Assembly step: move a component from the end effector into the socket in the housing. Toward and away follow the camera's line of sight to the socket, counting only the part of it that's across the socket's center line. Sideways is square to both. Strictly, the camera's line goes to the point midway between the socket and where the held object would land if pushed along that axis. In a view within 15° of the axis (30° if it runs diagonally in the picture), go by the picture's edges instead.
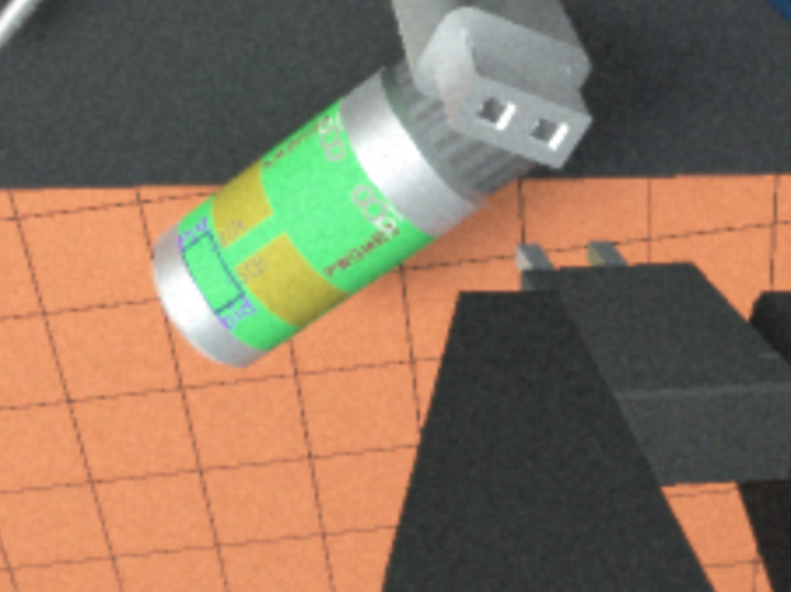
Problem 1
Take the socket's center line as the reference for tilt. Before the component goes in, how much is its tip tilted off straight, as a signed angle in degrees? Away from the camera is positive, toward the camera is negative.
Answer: +9°
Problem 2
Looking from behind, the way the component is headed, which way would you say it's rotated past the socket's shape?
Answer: Counterclockwise.
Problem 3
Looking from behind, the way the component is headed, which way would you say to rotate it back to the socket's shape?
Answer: Clockwise.
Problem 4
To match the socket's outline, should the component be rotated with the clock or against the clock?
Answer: with
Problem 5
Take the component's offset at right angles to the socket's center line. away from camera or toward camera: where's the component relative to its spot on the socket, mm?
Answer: toward camera, 2.8 mm
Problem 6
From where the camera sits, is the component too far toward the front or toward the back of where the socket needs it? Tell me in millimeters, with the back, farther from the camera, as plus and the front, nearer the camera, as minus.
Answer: -2.8 mm
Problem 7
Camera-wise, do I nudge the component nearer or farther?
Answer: farther
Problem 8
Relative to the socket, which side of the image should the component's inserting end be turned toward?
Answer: Right
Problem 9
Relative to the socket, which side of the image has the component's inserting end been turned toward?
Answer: Left
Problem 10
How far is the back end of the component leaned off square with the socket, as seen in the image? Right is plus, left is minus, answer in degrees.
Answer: 9°
